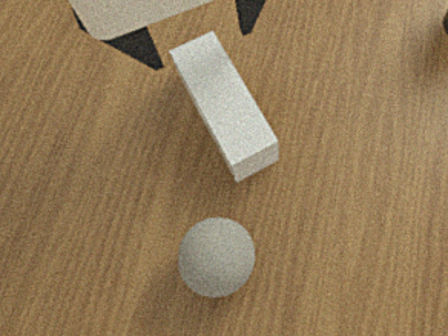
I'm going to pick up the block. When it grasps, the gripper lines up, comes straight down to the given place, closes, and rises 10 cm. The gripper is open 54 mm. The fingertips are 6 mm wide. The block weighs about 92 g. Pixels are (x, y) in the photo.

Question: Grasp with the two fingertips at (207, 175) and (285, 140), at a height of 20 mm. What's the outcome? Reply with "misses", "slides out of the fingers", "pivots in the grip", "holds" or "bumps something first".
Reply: holds
